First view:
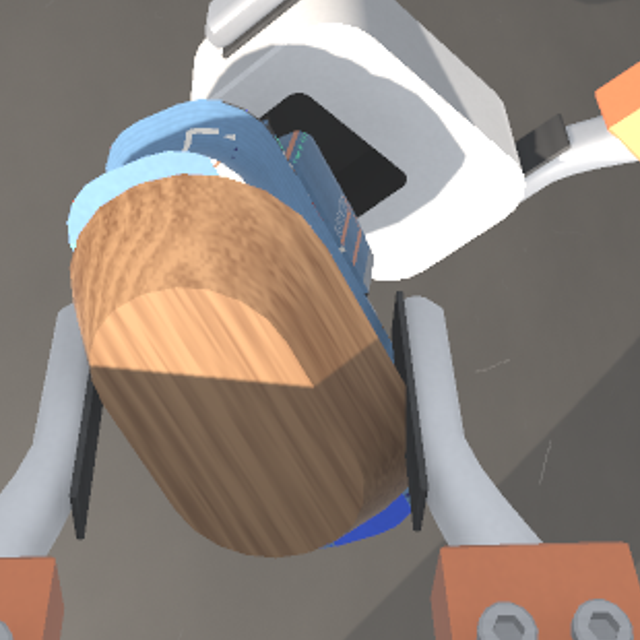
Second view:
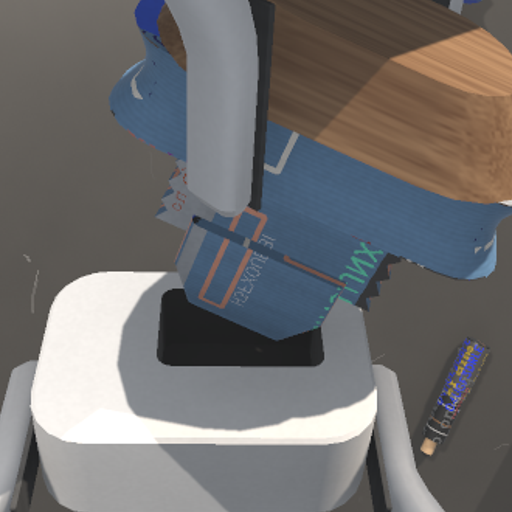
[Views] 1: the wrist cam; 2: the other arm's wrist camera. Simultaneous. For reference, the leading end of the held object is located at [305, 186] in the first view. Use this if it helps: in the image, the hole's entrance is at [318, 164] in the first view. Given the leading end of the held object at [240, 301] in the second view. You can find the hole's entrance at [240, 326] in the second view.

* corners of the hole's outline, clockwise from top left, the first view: [219, 148], [299, 87], [413, 179], [335, 233]
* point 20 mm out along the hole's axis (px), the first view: [324, 274]
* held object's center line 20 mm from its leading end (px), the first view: [279, 269]
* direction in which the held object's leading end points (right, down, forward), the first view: [0.12, -0.39, 0.91]
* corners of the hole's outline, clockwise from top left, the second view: [162, 288], [316, 290], [325, 367], [155, 365]
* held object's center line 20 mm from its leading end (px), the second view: [291, 199]
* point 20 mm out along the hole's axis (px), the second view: [246, 217]
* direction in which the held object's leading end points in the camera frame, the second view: [-0.35, 0.74, 0.58]
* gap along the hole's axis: 2 mm
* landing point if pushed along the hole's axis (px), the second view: [239, 313]
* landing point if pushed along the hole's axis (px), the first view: [305, 174]

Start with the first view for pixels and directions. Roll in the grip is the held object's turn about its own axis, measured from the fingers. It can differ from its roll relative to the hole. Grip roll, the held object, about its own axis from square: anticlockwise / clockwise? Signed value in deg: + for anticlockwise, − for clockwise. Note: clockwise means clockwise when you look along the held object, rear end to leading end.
29

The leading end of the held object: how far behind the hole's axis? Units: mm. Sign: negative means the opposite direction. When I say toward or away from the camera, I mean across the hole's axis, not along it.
2

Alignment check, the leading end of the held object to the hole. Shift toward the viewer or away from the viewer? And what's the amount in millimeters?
2 mm toward

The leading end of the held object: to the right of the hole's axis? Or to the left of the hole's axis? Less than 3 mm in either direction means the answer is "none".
none

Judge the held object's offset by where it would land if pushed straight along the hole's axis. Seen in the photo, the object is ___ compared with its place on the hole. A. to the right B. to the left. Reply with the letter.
B

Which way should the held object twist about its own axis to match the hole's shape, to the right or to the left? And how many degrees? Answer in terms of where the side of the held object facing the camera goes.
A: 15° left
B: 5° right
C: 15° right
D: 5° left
A

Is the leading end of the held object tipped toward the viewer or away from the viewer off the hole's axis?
away

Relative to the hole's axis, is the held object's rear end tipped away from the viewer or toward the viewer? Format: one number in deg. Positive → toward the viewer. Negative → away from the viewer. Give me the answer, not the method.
14

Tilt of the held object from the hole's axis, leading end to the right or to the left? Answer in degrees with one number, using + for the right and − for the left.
10

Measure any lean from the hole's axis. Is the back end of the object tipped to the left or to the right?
left
